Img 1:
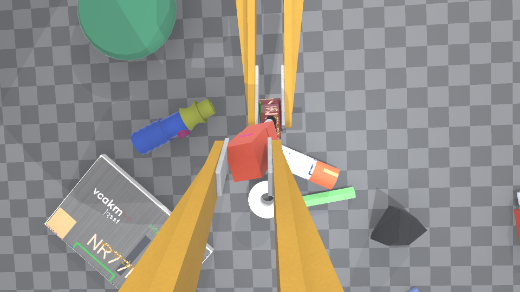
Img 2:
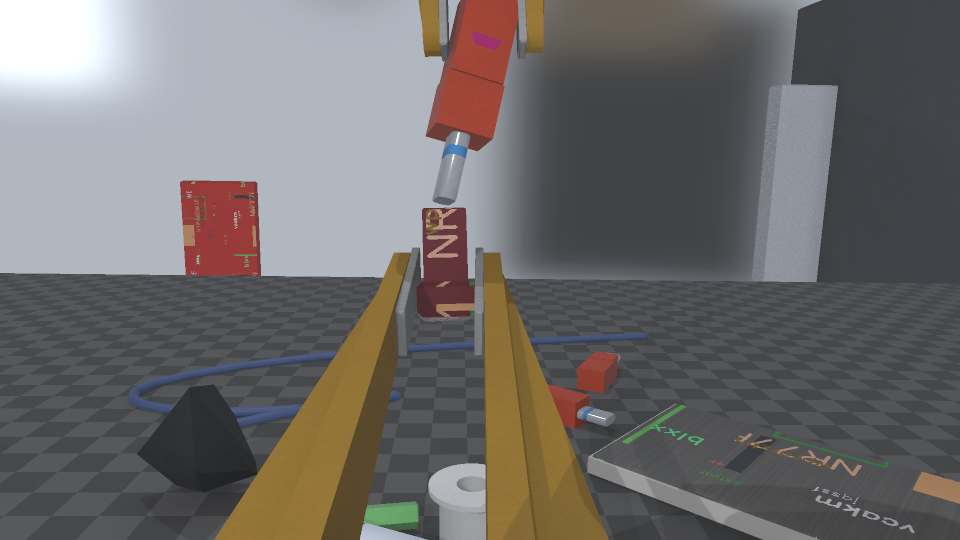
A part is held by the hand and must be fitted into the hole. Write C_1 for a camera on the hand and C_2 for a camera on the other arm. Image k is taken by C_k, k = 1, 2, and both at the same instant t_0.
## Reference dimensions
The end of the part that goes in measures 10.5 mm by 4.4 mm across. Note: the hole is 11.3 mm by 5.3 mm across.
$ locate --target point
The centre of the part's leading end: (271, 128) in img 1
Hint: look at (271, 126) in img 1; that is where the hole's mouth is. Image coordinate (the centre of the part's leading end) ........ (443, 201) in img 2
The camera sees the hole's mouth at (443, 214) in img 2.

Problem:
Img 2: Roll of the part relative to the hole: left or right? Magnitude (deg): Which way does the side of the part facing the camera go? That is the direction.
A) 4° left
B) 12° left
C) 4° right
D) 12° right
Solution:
D
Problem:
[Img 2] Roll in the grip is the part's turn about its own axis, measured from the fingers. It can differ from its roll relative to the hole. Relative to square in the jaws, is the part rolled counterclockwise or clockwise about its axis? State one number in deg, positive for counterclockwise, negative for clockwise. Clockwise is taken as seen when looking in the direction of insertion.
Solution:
16
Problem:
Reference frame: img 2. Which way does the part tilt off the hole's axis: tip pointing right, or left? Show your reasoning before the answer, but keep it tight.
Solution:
Tip at (443, 201)
30 mm back along its center line: (471, 78)
If it were straight, that would be at (440, 77)
The difference has a component of 30.9 px right
At about 4.23 px/mm, that's 30.9 / 4.23 = 7.3 mm
Its back end leans asin(7.3 / 30) = 14° that way, so its tip points left
Answer: Left
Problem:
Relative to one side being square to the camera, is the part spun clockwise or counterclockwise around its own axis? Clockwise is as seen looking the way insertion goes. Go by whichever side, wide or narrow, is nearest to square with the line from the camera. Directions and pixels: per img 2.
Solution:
Counterclockwise
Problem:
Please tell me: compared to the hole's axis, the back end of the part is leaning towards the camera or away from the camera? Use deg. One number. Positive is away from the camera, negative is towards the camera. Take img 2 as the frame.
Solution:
-2
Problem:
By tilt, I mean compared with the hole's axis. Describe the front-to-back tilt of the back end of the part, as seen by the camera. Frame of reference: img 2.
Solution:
Leaning toward the camera
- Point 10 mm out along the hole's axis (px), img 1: (271, 132)
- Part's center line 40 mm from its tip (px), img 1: (249, 154)
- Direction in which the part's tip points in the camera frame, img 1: [0.26, -0.33, 0.91]
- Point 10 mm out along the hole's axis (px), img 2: (442, 172)
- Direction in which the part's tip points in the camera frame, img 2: [-0.21, 0.97, -0.09]
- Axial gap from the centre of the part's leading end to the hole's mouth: 3.2 mm
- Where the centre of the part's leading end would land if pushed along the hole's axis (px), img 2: (444, 214)
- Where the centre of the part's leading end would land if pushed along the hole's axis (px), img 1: (271, 126)
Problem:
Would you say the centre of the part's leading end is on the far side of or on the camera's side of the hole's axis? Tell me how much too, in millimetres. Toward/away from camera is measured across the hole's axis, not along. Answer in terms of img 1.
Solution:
Far side, 0.1 mm
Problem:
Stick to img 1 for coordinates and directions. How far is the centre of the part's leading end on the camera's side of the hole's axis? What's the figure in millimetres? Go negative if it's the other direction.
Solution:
-0.1
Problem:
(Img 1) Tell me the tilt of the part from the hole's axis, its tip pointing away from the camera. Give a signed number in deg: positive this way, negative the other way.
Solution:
2
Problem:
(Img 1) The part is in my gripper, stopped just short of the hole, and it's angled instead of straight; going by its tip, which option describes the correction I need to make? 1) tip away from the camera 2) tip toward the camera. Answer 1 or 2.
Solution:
2
